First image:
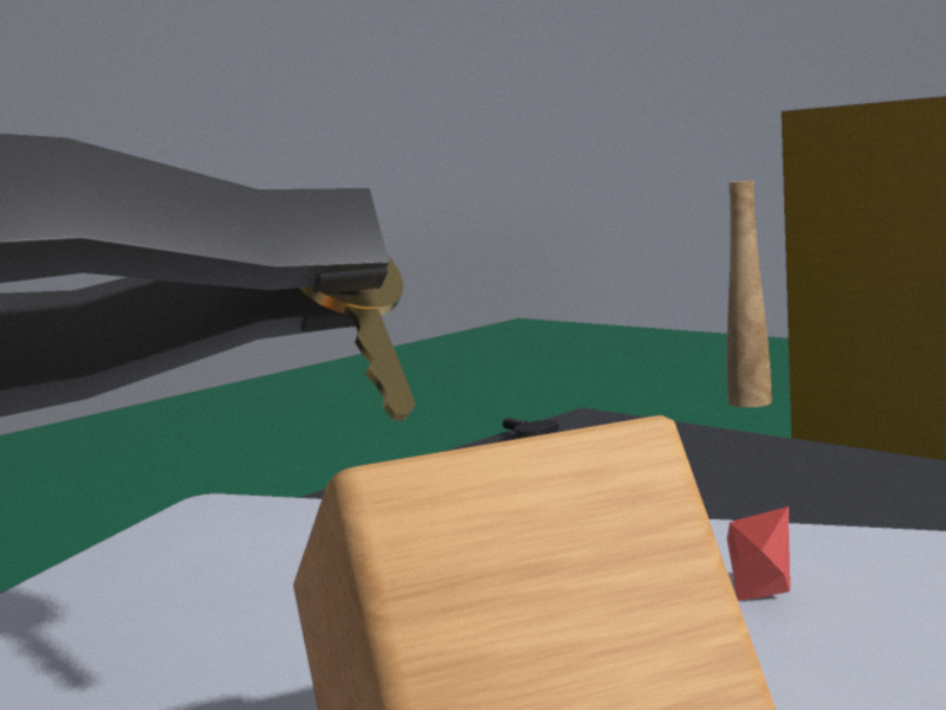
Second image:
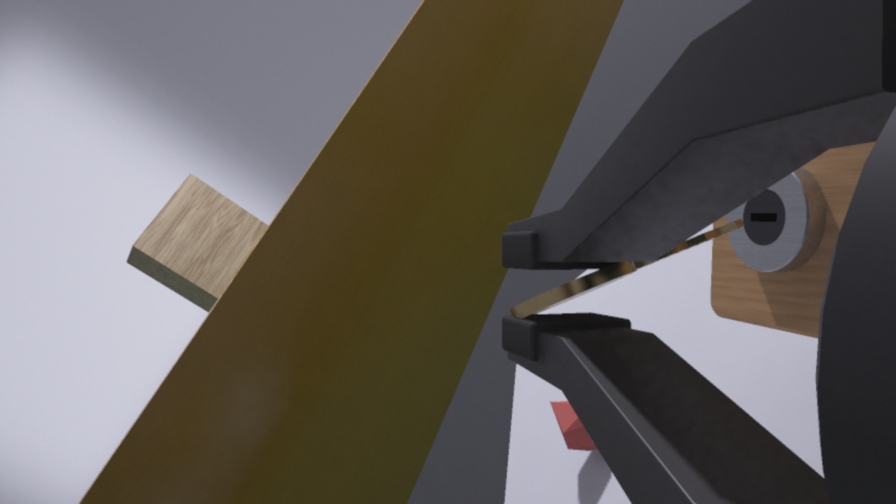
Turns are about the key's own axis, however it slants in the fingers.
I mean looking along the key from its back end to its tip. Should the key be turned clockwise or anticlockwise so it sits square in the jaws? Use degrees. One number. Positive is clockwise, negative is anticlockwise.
15
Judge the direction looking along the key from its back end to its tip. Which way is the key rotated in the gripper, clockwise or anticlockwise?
anticlockwise
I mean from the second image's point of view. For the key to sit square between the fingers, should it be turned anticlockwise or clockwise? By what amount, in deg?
15° clockwise
